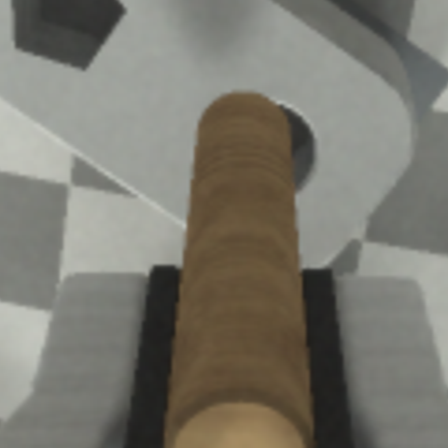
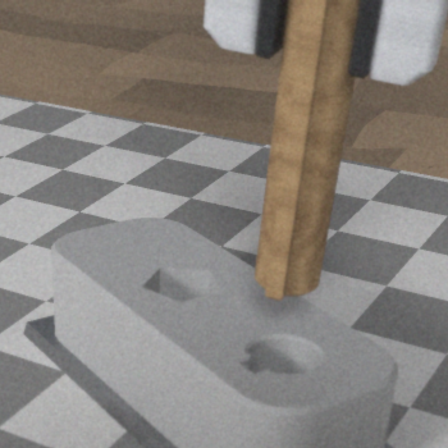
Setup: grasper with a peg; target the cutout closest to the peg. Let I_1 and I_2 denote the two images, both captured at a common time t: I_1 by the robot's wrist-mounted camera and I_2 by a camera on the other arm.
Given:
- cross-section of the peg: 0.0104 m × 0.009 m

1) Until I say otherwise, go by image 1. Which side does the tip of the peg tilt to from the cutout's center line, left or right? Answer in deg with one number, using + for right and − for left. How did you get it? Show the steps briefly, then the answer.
Tip at (243, 133)
50 mm back along its center line: (239, 417)
If it were straight, that would be at (194, 375)
The difference has a component of 51.8 px right
At about 16.35 px/mm, that's 51.8 / 16.35 = 3.2 mm
Its back end leans asin(3.2 / 50) = 4° that way, so its tip points left
=> -4
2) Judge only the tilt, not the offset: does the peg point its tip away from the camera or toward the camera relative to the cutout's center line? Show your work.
If it were straight, the peg would be seen about 17° from end-on
It's seen about 20° from end-on
Its back end leans 20 - 17 = 3° away from the camera, so its tip points toward the camera
=> Toward
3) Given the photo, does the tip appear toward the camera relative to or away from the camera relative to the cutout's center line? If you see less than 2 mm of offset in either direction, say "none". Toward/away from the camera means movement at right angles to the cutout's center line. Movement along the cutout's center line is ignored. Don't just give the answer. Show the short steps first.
Image 1: tip at (243, 133), cutout at (266, 151)
Image 2: tip at (286, 282), cutout at (284, 353)
Let g be the gap along the axis, d the offset away from image 1's camera, and s the offset to the right in image 1
s ≈ -2.6 mm
In image 1 it looks -1.4 mm out along the axis: 0.31 g + 0.95 d + 0.03 s = -1.4
In image 2 it looks 9.8 mm out along the axis: 0.87 g - 0.45 d - 0.19 s = 9.8
Solving: g = 8.5 mm, d = -4.2 mm
=> Toward
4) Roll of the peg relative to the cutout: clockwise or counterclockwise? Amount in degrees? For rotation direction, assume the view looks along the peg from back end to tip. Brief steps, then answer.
Across its tip, its midline runs from (203, 132) to (283, 133)
Matched to the cutout, that would run from (210, 111) to (275, 154)
So it's rolled about 34° counterclockwise
=> Counterclockwise, 34 degrees
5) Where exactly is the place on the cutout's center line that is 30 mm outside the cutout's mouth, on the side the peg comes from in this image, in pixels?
(250, 264)
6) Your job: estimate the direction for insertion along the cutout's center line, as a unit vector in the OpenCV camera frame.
[0.02, -0.31, 0.95]
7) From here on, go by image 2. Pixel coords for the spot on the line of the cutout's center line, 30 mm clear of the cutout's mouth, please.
(307, 136)
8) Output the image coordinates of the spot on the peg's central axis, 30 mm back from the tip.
(320, 57)
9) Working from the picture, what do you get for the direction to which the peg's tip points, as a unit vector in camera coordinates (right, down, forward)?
[-0.08, 0.76, 0.65]
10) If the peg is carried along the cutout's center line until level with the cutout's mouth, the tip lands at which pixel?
(280, 336)
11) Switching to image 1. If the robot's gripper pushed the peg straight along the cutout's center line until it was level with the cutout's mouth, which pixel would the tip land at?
(248, 108)
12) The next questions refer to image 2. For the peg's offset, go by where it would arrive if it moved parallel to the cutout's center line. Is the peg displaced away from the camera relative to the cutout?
Yes
